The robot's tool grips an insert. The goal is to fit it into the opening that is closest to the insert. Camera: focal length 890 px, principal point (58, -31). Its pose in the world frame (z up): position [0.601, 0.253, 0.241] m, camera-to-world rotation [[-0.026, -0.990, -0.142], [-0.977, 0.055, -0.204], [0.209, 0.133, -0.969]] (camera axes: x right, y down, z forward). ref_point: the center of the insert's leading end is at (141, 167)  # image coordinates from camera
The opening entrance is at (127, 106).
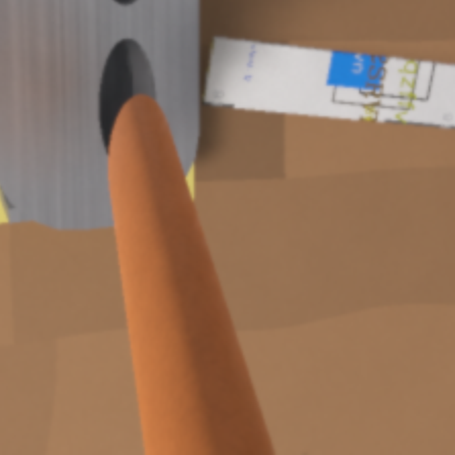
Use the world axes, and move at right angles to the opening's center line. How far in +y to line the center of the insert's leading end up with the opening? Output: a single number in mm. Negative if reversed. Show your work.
Move right ≈ 5.1 mm, along [-0.03, -1.00, 0.00]
Move down in the image ≈ -3.0 mm, along [-1.00, 0.03, 0.00]
y: 5.1 × -1.0 + -3.0 × 0.03 = -5.2 mm
=> -5.2
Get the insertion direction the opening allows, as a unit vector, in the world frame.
[0.00, 0.00, -1.00]
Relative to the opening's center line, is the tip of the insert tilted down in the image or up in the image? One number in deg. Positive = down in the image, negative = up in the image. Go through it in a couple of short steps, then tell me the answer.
Tip at (141, 167)
50 mm back along its center line: (182, 354)
If it were straight, that would be at (268, 316)
The difference has a component of 34.4 px down in the image
At about 7.97 px/mm, that's 34.4 / 7.97 = 4.3 mm
Its rear end leans asin(4.3 / 50) = 5° that way, so its tip points up in the image
=> -5
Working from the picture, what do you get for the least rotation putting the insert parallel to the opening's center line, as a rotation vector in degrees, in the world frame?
[12, 5, 0]
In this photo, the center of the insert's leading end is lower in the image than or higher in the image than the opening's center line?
lower
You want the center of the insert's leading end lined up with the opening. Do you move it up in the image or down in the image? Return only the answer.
up
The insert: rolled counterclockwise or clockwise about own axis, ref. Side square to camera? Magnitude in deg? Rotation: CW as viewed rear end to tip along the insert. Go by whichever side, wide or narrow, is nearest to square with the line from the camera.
clockwise, 11°
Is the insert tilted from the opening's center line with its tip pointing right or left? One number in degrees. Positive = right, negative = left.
12
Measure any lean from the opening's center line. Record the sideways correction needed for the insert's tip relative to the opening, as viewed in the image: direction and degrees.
Left, 12°
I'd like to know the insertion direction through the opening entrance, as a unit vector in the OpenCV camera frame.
[-0.21, -0.13, 0.97]
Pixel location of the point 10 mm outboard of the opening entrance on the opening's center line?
(142, 121)
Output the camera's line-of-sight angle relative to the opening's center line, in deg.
23°
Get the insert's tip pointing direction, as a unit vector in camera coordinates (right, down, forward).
[-0.01, -0.22, 0.98]
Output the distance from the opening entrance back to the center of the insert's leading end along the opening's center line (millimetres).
25.3 mm
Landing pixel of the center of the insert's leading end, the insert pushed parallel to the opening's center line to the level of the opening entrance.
(103, 123)
